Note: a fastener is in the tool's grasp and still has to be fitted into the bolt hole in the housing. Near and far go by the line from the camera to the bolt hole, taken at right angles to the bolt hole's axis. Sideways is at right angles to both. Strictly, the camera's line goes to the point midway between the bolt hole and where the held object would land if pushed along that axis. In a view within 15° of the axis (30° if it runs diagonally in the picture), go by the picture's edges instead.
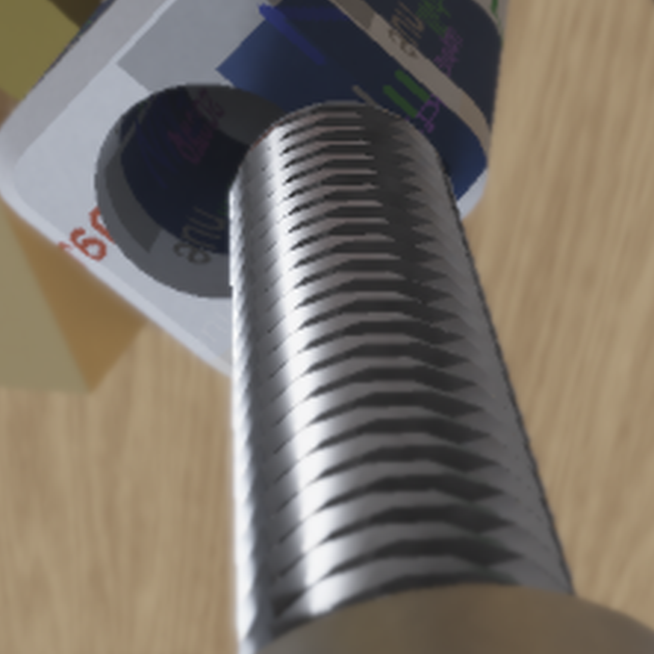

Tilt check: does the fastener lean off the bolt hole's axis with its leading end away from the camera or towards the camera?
Away
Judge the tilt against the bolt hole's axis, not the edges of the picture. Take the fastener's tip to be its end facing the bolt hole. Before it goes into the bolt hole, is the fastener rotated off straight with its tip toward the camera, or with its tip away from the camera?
It's rotated with its tip away from the camera.
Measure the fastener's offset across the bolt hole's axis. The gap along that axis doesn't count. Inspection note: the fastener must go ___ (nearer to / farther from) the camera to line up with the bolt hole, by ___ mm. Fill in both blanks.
Farther from, 4.5 mm
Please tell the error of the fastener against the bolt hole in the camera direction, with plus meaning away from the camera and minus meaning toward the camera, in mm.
-4.5 mm
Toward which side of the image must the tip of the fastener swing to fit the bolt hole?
Right
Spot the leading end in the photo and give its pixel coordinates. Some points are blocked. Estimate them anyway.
[341, 199]
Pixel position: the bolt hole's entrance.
[214, 194]
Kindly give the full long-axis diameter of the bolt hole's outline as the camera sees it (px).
242
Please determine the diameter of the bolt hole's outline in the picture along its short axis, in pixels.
211
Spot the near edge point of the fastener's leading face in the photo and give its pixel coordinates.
[376, 110]
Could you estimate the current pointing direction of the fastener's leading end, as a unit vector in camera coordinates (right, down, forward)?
[-0.21, -0.42, 0.88]
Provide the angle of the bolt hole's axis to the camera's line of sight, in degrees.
26
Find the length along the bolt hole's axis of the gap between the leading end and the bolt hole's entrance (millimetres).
2.4
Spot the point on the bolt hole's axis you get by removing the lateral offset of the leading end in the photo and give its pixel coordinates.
[207, 208]
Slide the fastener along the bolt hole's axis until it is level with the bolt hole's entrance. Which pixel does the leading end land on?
[345, 185]
